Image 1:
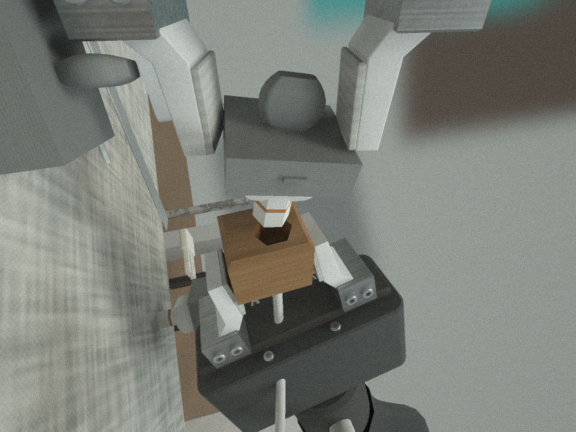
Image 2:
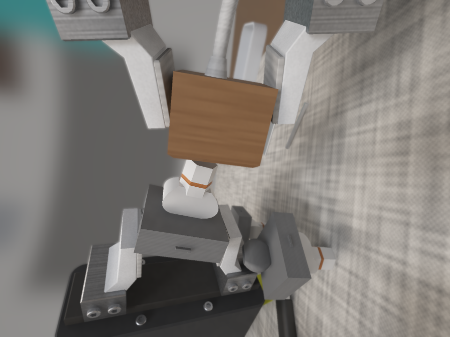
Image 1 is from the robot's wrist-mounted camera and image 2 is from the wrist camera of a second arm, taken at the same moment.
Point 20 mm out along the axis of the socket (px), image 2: (199, 197)
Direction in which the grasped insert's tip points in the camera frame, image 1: [-0.17, 0.70, 0.70]
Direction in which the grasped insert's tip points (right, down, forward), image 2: [0.35, -0.87, -0.35]
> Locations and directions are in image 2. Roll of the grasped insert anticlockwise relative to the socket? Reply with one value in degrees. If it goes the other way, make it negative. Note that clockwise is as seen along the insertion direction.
-8
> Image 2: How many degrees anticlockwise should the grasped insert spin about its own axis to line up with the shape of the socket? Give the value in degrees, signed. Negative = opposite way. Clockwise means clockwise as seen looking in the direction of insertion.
+8
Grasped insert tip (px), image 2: (203, 161)
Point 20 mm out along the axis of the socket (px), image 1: (269, 189)
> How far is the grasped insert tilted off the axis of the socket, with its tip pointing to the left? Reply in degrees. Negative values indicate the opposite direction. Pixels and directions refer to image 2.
-11
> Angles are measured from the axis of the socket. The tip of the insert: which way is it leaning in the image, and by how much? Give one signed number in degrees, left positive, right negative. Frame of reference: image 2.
-11°
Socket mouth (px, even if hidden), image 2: (205, 152)
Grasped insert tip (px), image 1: (270, 215)
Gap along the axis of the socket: 5 mm
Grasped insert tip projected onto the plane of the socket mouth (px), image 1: (271, 224)
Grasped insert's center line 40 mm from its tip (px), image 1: (290, 112)
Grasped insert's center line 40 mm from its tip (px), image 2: (176, 238)
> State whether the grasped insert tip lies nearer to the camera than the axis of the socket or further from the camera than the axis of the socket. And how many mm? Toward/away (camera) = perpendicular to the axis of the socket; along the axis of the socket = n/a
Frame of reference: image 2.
Further, 3 mm
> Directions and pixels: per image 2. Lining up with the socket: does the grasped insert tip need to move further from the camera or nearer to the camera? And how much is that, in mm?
Nearer, 3 mm
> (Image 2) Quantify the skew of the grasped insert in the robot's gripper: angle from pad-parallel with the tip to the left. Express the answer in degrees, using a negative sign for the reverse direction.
-11
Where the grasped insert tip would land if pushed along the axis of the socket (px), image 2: (204, 150)
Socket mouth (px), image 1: (272, 229)
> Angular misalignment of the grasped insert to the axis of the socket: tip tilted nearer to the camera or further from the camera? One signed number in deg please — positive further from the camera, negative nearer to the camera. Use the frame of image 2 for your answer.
+1
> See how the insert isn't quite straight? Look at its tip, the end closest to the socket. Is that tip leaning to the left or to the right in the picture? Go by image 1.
Left
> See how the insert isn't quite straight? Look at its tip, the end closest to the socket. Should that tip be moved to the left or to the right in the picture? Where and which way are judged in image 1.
Right
